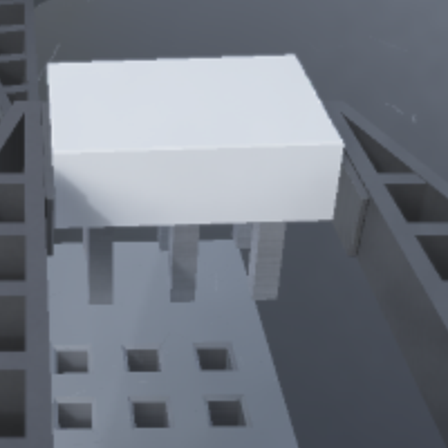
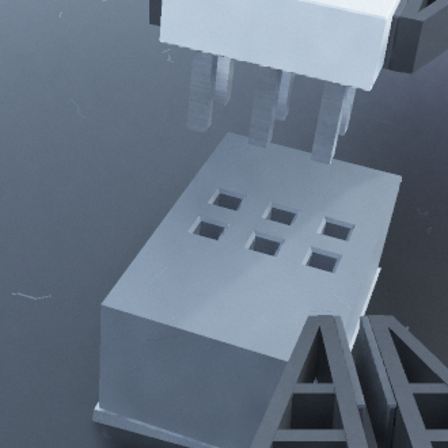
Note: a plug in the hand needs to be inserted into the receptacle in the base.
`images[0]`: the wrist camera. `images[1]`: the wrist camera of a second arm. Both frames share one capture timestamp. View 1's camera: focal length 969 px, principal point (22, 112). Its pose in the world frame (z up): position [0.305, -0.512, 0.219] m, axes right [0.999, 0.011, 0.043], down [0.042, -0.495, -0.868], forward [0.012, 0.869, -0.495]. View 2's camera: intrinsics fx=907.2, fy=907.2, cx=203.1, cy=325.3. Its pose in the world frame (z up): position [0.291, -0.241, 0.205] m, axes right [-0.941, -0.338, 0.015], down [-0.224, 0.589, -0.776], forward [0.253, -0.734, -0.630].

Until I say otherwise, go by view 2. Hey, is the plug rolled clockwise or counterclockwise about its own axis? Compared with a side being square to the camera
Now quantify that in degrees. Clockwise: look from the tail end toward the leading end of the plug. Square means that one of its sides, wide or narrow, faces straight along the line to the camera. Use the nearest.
clockwise, 12°

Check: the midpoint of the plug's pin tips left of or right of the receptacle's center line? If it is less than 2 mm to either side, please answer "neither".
left

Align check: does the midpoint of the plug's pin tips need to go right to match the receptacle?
yes

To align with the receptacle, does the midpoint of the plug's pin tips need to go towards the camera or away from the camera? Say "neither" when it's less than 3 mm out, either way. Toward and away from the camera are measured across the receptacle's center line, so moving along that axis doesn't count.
neither
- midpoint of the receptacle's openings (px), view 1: (147, 383)
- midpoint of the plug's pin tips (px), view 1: (175, 268)
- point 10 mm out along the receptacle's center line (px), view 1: (148, 337)
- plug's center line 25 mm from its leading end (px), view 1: (182, 128)
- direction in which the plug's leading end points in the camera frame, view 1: [0.04, 0.87, 0.50]
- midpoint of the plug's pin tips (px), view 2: (268, 128)
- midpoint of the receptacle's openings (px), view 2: (273, 228)
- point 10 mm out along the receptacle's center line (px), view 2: (280, 186)
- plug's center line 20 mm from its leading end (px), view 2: (284, 25)
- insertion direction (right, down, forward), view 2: [-0.09, 0.76, 0.65]
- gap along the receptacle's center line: 22.7 mm
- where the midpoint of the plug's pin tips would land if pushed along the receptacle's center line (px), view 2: (253, 227)
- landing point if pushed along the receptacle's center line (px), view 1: (169, 376)

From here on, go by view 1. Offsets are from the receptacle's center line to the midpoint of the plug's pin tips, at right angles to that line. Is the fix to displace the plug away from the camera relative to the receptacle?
No

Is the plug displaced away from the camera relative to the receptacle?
Yes
